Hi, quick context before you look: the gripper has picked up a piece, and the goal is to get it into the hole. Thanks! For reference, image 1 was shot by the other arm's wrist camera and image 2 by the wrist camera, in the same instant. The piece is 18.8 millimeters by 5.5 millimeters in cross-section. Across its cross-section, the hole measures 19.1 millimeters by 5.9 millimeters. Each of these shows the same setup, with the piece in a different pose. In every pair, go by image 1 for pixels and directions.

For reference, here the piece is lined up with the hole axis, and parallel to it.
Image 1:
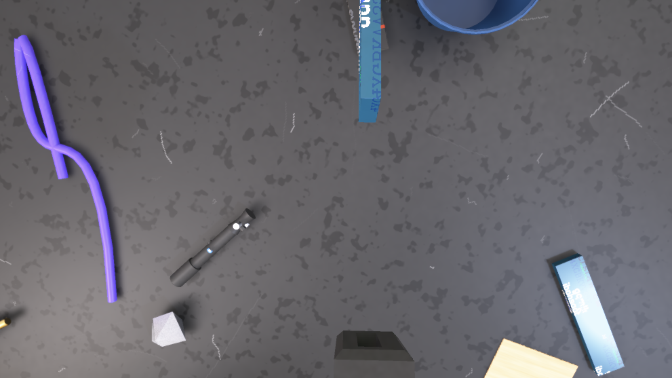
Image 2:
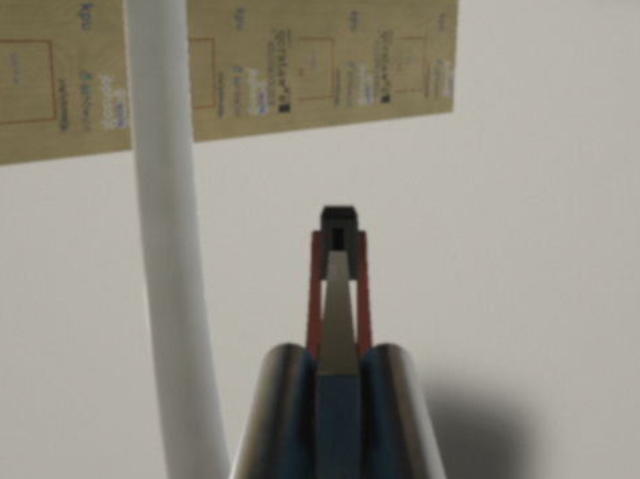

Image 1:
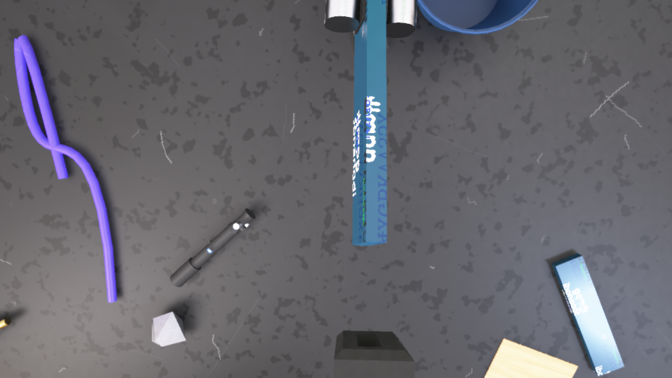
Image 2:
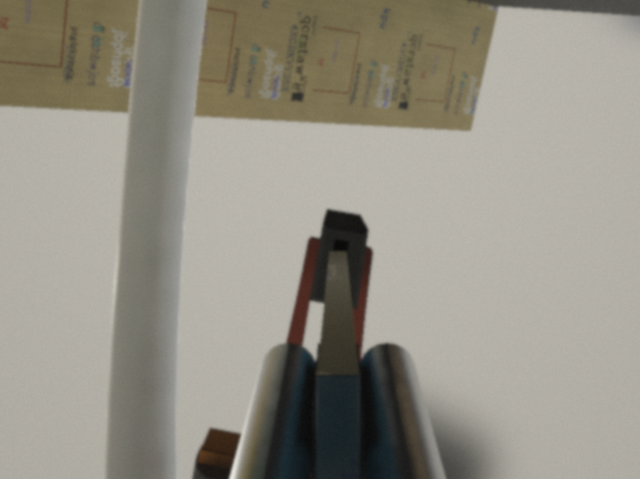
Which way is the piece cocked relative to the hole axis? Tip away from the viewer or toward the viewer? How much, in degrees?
0°
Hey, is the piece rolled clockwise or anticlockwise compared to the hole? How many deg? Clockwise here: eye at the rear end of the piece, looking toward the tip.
anticlockwise, 10°
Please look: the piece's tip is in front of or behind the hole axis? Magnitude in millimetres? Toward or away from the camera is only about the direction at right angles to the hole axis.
0.0 mm
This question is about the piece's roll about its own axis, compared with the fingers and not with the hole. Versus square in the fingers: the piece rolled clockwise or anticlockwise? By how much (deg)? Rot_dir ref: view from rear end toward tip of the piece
0°
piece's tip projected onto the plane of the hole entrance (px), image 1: [367, 339]

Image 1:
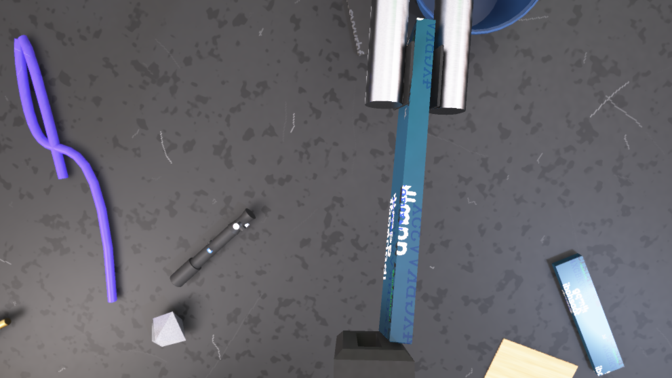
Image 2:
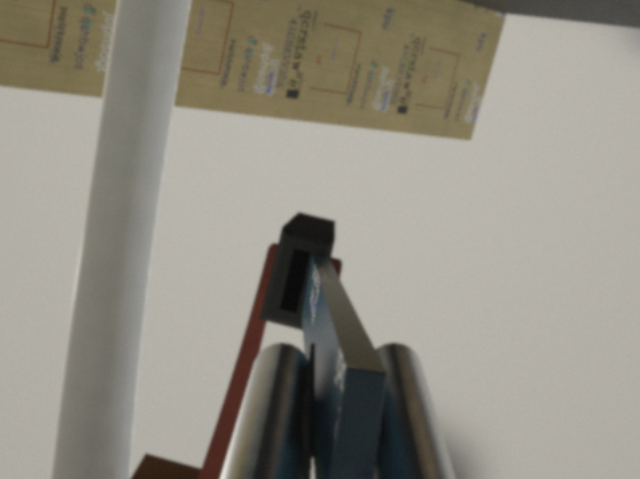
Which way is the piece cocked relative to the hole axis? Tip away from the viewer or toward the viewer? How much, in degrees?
toward, 3°
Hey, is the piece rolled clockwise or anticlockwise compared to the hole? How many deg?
anticlockwise, 3°
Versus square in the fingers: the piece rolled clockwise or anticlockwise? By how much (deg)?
clockwise, 10°
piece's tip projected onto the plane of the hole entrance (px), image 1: [393, 340]
